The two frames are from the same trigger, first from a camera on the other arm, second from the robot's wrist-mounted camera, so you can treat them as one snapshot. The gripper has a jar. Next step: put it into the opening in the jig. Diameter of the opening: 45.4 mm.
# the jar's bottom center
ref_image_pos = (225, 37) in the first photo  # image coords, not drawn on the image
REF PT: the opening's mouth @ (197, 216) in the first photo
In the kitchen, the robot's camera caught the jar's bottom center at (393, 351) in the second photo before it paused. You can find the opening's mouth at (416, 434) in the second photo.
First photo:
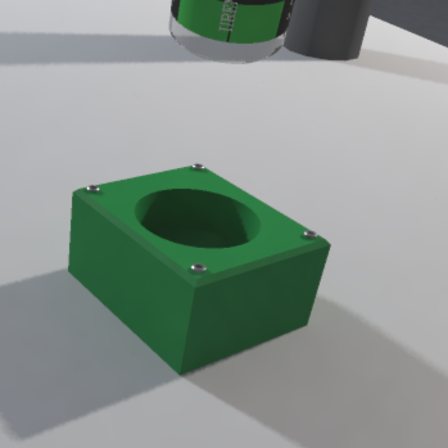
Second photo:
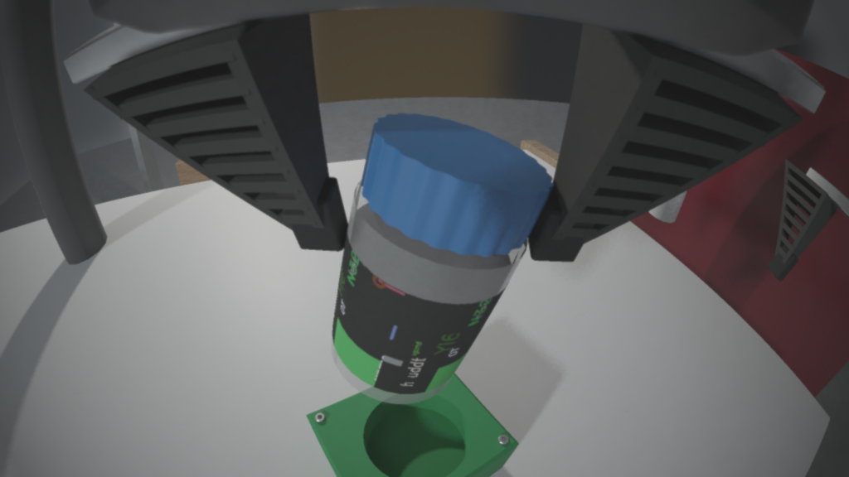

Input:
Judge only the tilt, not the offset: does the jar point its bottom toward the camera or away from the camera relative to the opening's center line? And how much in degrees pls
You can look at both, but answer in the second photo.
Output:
1.3° away
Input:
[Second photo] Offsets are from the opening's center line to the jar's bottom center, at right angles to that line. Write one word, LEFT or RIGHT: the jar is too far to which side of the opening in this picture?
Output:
LEFT
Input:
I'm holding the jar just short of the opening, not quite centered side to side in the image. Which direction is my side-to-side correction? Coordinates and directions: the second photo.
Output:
Rightward.
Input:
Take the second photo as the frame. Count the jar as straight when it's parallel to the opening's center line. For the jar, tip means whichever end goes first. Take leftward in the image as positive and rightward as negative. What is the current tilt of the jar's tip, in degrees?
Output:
13.4°
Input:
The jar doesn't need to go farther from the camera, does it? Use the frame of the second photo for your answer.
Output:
No, it doesn't.
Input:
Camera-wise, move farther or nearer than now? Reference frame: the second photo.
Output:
Nearer
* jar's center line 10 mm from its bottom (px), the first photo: (231, 6)
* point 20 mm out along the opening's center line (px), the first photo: (206, 163)
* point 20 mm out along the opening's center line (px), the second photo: (417, 414)
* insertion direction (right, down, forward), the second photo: [-0.04, 0.83, 0.55]
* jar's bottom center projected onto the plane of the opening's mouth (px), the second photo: (397, 432)
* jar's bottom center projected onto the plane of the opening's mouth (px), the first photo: (196, 206)
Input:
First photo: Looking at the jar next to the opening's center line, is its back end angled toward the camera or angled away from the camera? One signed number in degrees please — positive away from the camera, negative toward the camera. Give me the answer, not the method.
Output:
-13.4
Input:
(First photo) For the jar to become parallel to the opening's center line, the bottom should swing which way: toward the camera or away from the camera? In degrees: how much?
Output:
13.4° toward
